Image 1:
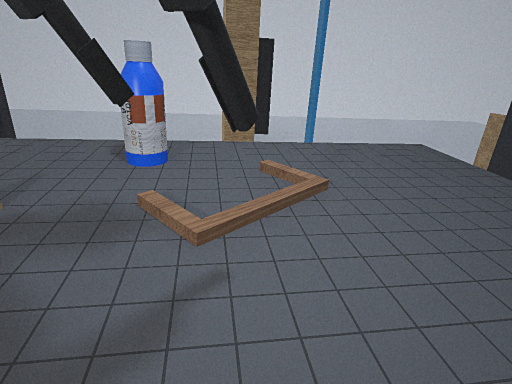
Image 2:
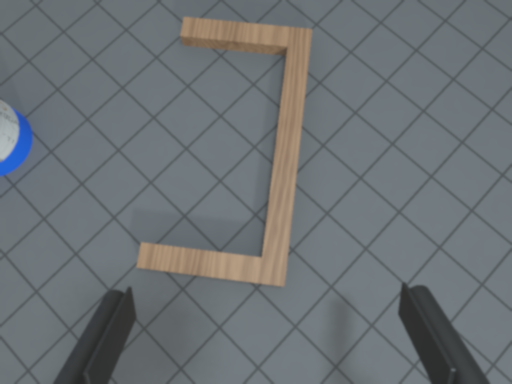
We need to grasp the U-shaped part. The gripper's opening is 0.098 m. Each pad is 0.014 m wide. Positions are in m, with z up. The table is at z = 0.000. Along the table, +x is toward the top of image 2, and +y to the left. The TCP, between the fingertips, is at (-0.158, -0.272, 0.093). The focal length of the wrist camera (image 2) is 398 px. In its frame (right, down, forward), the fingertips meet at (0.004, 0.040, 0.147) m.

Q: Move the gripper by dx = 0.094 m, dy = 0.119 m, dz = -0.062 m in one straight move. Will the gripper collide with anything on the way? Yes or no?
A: Yes
